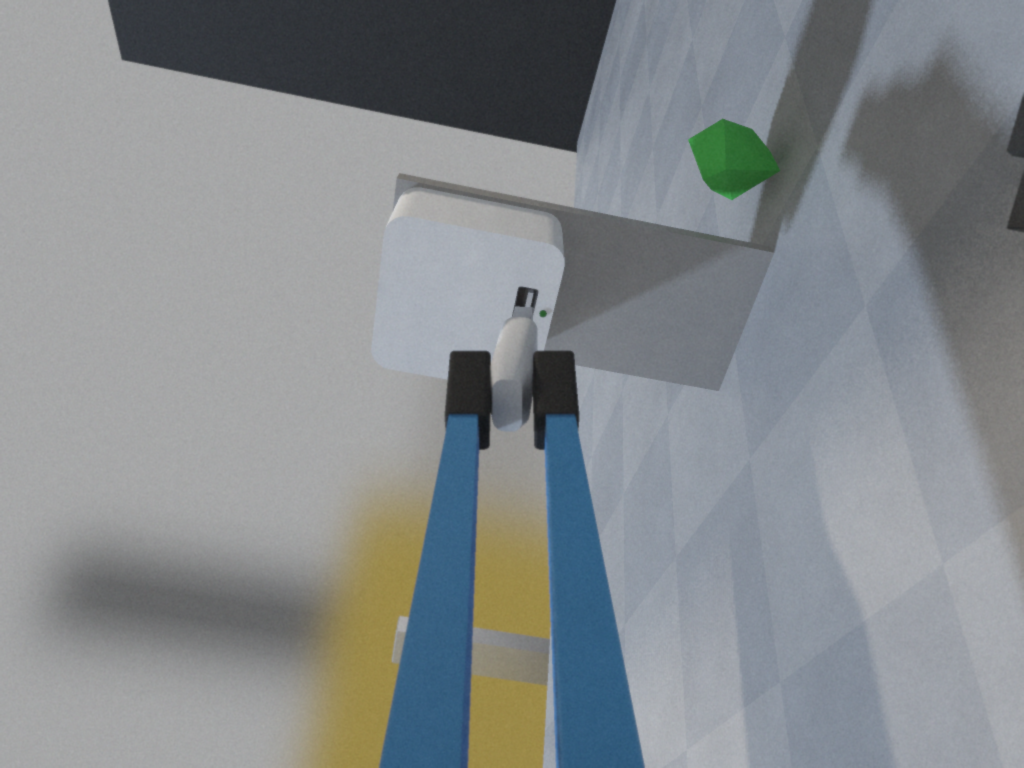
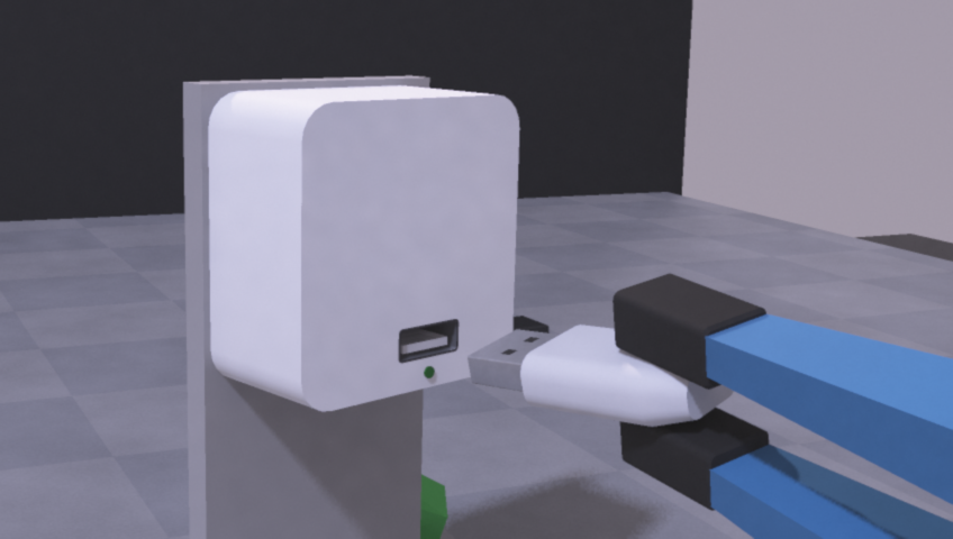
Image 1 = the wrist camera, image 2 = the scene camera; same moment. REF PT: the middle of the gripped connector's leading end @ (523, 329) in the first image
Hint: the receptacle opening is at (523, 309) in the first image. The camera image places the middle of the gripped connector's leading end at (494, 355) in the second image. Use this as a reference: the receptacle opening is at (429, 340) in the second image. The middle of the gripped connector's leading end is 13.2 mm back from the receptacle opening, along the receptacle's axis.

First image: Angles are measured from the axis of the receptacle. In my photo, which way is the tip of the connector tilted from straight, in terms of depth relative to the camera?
Away from the camera

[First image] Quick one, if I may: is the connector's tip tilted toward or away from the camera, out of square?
Away

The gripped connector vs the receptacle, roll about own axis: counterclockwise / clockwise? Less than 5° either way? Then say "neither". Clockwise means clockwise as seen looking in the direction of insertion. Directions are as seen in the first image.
counterclockwise

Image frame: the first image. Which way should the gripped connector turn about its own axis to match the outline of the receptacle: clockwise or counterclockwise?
clockwise

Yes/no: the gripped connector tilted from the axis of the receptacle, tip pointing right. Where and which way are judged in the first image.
yes

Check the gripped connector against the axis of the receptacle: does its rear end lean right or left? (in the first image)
left

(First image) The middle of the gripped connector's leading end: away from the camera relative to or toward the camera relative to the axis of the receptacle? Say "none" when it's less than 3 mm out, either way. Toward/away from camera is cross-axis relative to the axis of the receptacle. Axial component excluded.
none

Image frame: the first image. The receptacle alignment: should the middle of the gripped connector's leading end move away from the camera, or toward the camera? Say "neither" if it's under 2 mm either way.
neither
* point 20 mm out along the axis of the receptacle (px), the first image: (522, 346)
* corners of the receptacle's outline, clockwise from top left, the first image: (519, 287), (537, 290), (527, 331), (510, 328)
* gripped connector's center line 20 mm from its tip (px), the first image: (516, 364)
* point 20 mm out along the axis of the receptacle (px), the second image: (520, 366)
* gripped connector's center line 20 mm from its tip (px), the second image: (598, 370)
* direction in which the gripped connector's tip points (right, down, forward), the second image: [-0.74, -0.07, 0.67]
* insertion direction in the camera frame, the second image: [-0.71, -0.16, 0.69]
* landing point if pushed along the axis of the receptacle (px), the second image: (434, 339)
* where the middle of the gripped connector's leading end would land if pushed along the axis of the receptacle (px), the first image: (524, 305)

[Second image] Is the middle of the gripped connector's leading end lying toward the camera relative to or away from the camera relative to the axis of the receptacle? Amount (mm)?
away, 1.2 mm

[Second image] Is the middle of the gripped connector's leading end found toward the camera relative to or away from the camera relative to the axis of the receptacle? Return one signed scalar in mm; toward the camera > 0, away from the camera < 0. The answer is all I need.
-1.2
